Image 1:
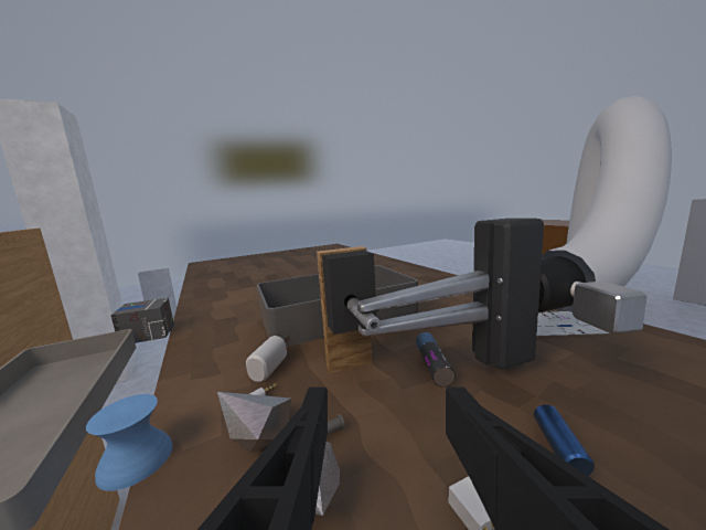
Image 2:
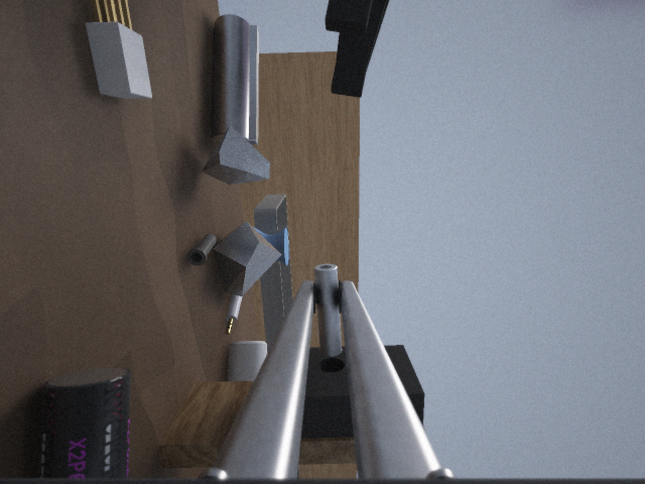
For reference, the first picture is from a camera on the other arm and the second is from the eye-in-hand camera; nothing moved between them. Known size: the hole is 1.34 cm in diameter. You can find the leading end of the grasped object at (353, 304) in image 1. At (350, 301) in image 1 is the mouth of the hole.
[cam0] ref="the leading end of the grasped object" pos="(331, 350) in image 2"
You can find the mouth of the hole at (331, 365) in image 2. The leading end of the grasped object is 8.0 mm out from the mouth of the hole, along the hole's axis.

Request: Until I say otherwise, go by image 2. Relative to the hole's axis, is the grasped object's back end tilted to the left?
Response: yes

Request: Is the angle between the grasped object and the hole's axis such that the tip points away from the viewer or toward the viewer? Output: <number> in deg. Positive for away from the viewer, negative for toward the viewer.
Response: 1
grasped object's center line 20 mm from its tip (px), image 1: (361, 312)
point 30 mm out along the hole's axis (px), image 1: (362, 312)
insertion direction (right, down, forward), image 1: [-0.33, -0.19, 0.92]
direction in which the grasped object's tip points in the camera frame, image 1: [-0.34, -0.22, 0.91]
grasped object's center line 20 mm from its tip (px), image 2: (328, 315)
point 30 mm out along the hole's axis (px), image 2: (330, 311)
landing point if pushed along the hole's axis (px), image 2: (331, 364)
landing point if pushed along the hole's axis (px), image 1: (350, 301)
